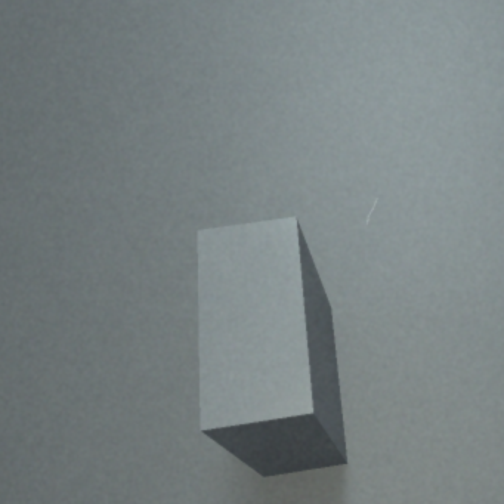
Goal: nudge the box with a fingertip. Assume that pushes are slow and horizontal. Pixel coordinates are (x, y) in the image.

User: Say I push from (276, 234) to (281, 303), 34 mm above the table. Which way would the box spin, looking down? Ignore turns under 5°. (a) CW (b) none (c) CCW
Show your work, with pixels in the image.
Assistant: In the image, it goes mostly down.
The center of mass is at (278, 356). Projected to the push's height, it's at (285, 367).
The push's line passes through the center of mass.
Pushing down, through the center of mass, slides it with almost no turn.
Answer: b
